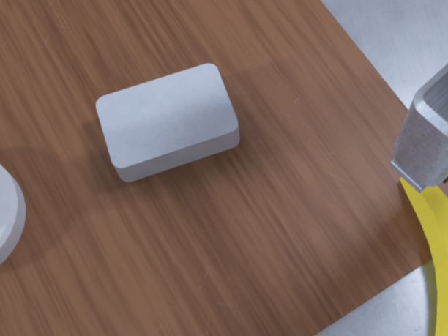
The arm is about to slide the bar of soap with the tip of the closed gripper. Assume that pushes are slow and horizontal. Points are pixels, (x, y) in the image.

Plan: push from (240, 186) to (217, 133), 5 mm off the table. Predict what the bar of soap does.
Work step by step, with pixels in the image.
In the image, it goes mostly up.
The center of mass is at (168, 122). Projected to the push's height, it's at (170, 127).
The push's line passes right of the center of mass.
Pushing up, right of the center of mass, turns it counterclockwise.
Answer: It slides, and turns counterclockwise by about 20° (seen from above).
